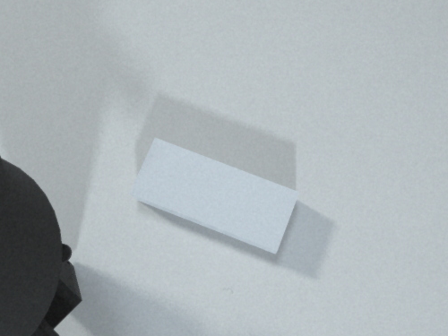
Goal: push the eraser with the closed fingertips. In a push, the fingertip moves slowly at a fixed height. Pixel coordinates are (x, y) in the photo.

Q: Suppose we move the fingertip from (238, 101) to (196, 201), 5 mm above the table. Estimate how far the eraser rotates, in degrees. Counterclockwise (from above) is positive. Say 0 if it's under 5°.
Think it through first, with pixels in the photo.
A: In the photo, it goes mostly down.
The center of mass is at (215, 196).
The push's line passes left of the center of mass.
Pushing down, left of the center of mass, turns it counterclockwise.
Answer: 33
